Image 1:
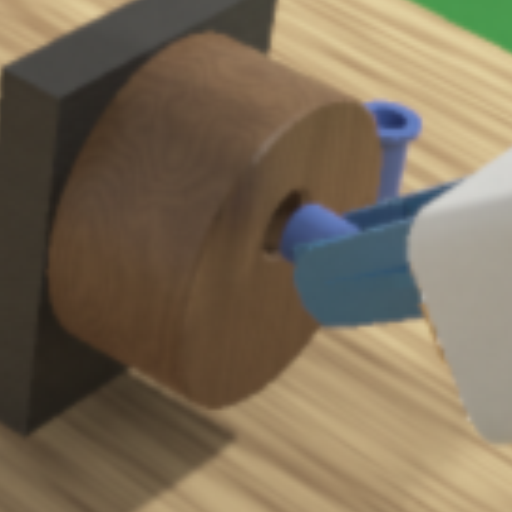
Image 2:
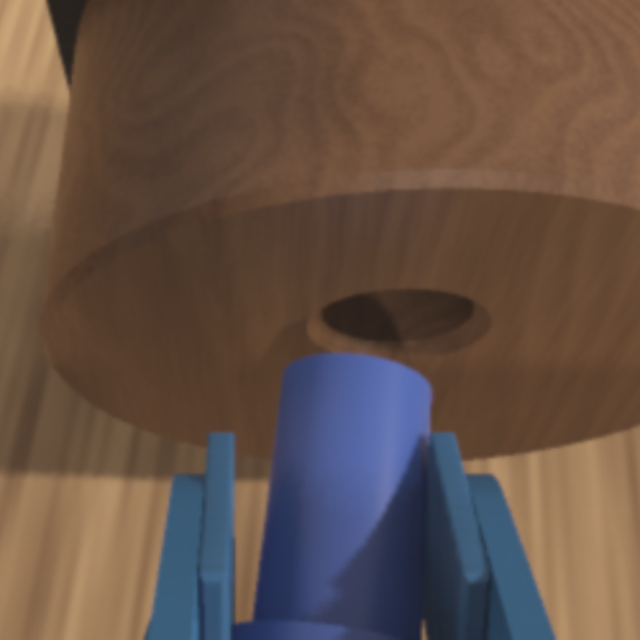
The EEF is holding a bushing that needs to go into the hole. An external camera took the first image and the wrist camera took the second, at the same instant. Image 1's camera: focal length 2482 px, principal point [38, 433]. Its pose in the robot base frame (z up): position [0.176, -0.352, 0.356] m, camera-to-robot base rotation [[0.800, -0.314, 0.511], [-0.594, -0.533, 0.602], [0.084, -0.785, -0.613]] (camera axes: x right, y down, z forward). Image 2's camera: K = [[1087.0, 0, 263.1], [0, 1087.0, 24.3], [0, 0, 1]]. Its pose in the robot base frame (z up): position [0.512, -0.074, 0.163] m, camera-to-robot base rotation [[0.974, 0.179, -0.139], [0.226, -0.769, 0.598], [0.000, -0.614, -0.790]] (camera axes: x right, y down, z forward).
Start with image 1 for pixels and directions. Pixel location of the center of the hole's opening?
[287, 224]
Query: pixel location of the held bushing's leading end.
[302, 232]
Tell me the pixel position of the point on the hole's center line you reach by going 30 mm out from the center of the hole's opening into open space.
[399, 282]
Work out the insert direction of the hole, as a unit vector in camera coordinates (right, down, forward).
[-0.76, -0.45, 0.47]
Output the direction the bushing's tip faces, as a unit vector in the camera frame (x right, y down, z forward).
[-0.67, -0.48, 0.57]
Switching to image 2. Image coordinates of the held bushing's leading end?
[356, 384]
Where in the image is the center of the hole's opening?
[398, 327]
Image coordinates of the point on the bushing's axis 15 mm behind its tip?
[342, 558]
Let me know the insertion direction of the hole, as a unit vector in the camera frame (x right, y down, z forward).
[0.00, -0.79, 0.61]
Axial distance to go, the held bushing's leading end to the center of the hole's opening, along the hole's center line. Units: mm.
6.9 mm
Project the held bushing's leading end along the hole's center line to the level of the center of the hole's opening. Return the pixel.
[352, 313]
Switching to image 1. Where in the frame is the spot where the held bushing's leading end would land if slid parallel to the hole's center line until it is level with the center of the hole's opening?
[276, 219]
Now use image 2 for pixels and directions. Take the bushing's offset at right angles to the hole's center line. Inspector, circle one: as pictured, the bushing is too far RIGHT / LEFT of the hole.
Left
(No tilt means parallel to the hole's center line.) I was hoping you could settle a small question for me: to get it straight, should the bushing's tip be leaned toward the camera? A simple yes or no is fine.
Yes
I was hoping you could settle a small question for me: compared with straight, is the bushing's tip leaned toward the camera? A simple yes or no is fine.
No
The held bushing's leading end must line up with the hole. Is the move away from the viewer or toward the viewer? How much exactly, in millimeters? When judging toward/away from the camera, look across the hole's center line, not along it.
3.9 mm away
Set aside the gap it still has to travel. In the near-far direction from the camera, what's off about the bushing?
It's too near the camera.
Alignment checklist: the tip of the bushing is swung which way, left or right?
right
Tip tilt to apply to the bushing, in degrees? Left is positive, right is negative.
+7°
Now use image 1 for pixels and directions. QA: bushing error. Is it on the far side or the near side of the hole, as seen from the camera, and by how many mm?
Near side, 5.9 mm
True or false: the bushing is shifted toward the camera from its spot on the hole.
True
